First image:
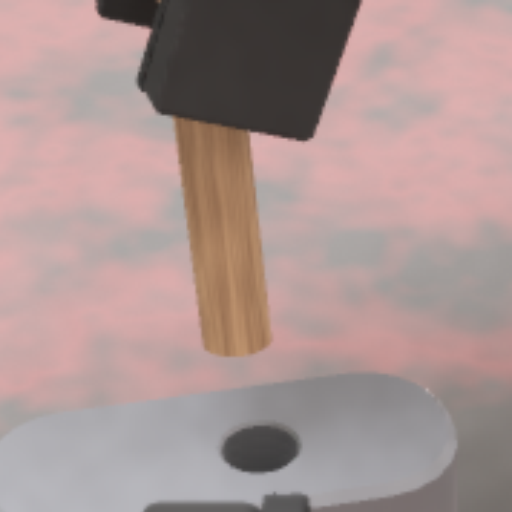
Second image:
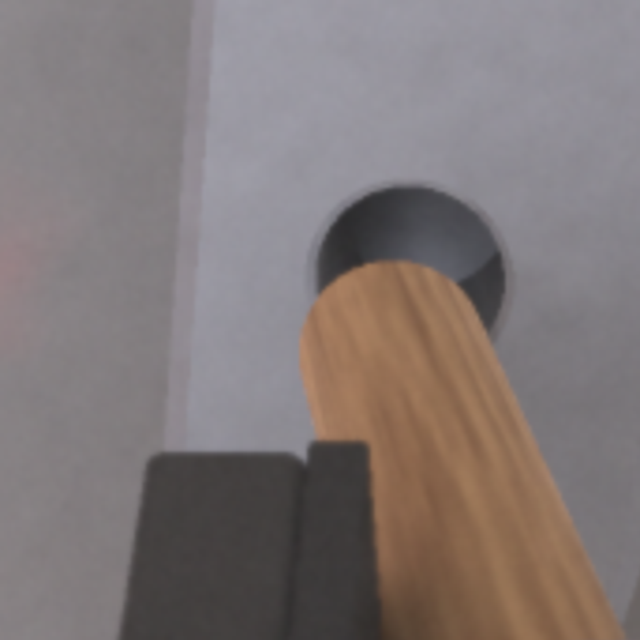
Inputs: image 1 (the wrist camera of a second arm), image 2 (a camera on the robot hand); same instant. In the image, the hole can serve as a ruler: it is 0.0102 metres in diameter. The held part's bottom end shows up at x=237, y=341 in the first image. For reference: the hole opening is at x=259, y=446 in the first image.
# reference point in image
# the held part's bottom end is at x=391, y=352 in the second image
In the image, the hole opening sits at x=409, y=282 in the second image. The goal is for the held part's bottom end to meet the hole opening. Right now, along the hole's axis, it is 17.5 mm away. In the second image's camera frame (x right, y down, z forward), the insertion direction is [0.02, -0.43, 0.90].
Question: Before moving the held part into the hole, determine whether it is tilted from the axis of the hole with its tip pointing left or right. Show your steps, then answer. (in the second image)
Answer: Tip at x=391, y=352
30 mm back along its center line: x=480, y=605
If it were straight, that would be at x=342, y=603
The difference has a component of 135.6 px right
At about 26.98 px/mm, that's 135.6 / 26.98 = 5.0 mm
Its back end leans asin(5.0 / 30) = 10° that way, so its tip points left
Final answer: Left
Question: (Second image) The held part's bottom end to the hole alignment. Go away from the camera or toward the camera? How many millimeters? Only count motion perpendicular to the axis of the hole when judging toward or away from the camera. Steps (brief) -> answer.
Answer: The second image: tip at x=391, y=352, hole at x=409, y=282
The first image: tip at x=237, y=341, hole at x=259, y=446
Let g be the gap along the axis, d the offset away from the second image's camera, and s the offset to the right in the second image
s ≈ -0.2 mm
In the second image it looks 3.3 mm out along the axis: 0.29 g + 0.96 d = 3.3
In the first image it looks 13.5 mm out along the axis: 0.78 g + 0.03 d + 0.62 s = 13.5
Solving: g = 17.5 mm, d = -1.9 mm
Final answer: 1.9 mm away
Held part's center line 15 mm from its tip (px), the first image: x=224, y=230
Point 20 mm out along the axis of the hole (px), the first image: x=249, y=322
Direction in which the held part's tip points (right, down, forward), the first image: [0.02, 0.81, 0.59]
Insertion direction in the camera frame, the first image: [-0.04, 0.70, 0.71]
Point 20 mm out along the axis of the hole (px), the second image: x=386, y=406
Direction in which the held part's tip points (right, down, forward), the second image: [-0.15, -0.43, 0.89]
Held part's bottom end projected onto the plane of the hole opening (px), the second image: x=411, y=249
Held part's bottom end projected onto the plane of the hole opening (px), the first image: x=246, y=448
